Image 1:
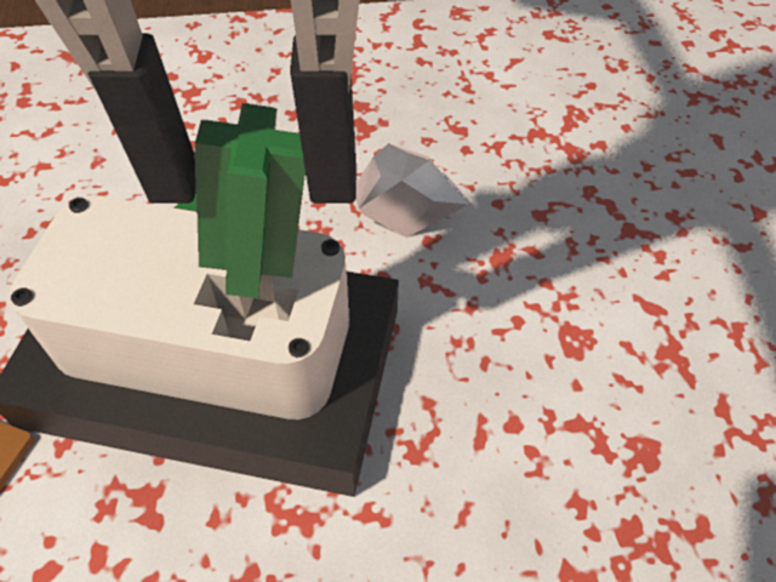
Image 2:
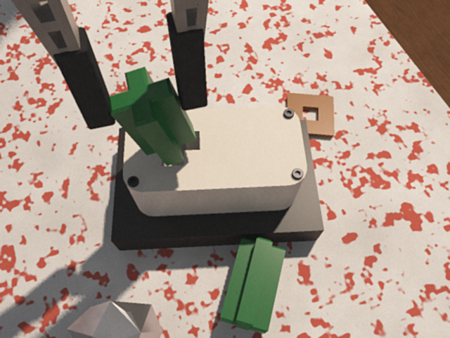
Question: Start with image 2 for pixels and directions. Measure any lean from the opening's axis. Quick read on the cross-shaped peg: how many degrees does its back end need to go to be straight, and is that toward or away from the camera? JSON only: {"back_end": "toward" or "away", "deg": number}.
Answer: {"back_end": "away", "deg": 4}

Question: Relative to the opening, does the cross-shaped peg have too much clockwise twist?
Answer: No.

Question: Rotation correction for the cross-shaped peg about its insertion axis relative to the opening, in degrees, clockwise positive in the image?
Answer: +11

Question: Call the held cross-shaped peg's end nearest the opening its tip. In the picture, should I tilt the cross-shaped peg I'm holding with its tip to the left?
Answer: Yes

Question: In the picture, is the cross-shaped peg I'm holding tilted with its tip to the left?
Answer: No

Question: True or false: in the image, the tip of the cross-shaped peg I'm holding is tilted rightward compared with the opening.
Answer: True

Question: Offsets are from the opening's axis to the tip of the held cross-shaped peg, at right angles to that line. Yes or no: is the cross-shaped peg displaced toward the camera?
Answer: Yes

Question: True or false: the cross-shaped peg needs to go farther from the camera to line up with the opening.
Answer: True

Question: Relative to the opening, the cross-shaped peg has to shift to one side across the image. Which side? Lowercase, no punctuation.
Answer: right
